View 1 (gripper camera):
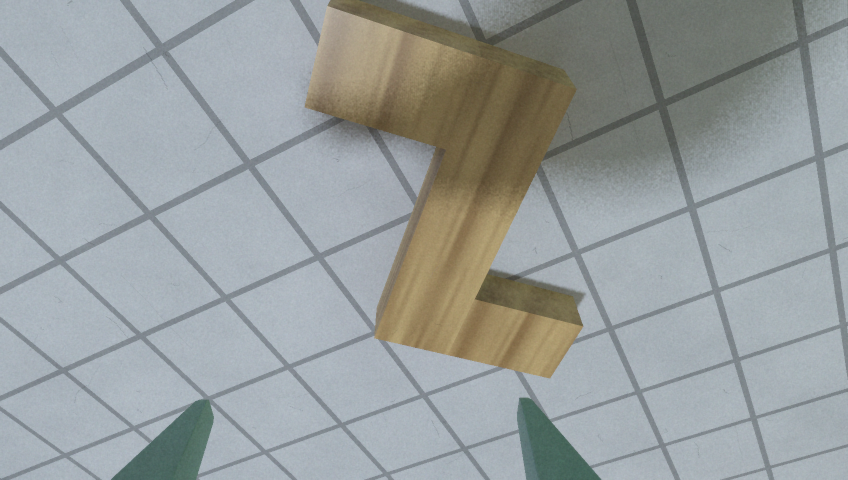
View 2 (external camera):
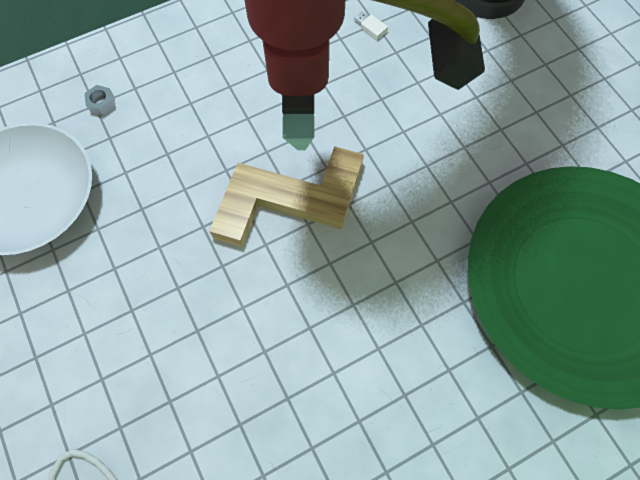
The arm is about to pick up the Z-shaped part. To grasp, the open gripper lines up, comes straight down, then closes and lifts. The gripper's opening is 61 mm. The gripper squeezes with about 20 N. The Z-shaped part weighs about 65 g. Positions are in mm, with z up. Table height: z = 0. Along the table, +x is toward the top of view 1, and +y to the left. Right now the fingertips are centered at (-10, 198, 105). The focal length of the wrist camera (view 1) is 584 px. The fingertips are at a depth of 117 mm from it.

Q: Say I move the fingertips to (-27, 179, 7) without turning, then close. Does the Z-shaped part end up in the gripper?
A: Yes
